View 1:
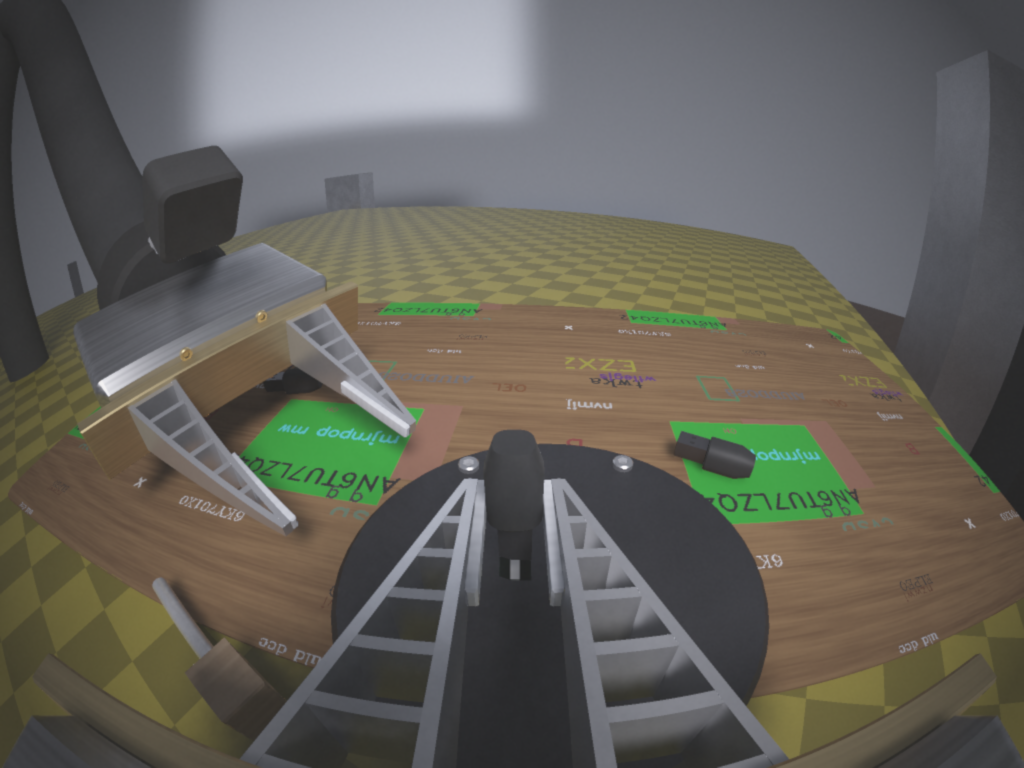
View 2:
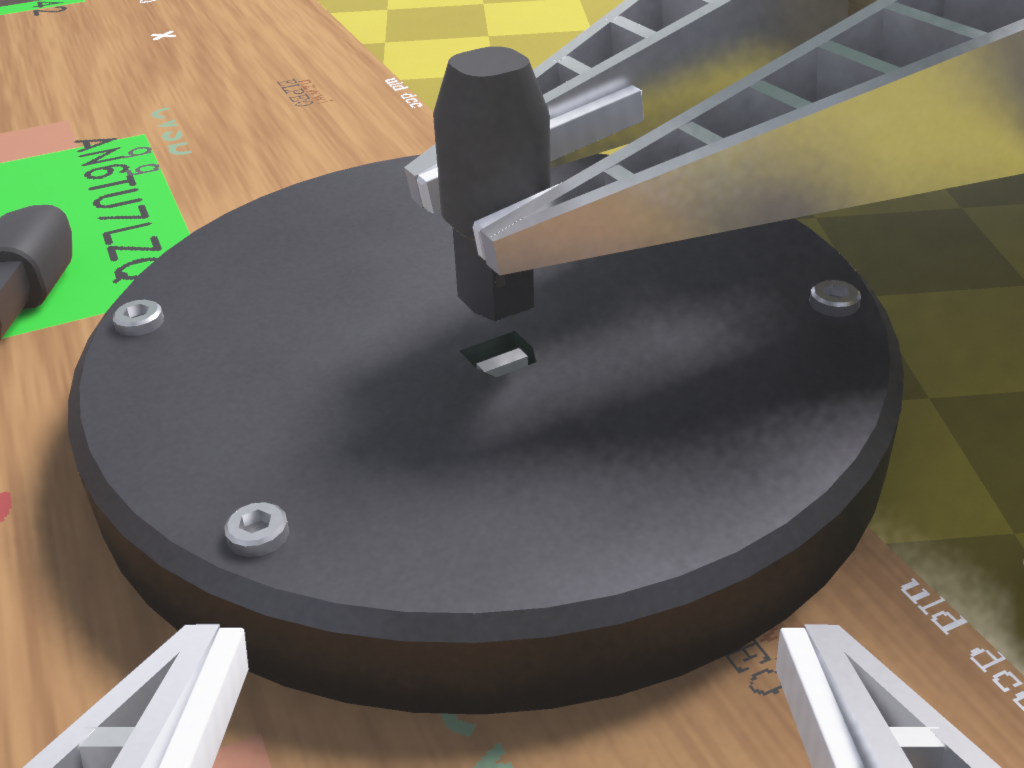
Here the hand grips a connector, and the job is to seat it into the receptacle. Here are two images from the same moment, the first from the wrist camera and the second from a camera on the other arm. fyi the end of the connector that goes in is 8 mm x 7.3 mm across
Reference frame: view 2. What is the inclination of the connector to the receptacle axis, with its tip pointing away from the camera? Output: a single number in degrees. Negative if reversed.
0.5
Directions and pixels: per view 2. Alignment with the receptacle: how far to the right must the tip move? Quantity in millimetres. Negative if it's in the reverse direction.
0
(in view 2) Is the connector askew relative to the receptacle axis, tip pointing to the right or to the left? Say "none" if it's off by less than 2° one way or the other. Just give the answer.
none
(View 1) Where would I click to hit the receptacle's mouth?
[515, 566]
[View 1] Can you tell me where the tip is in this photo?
[515, 547]
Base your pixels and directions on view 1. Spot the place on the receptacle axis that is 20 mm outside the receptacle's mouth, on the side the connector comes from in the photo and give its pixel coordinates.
[515, 511]
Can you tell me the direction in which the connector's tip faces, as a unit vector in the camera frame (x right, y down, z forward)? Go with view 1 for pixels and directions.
[0.01, 0.87, 0.49]
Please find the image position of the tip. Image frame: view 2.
[499, 302]
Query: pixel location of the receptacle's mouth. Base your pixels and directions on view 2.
[501, 354]
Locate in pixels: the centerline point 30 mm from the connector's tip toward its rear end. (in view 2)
[488, 67]
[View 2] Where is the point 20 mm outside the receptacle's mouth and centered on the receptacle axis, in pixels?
[494, 216]
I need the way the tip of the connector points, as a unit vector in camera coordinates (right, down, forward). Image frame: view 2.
[0.03, 0.79, 0.61]
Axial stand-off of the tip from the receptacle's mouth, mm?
8 mm
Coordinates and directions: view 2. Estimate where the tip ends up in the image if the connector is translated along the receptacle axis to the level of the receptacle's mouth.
[502, 354]
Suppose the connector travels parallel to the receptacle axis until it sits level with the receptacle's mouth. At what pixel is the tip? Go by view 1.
[515, 567]
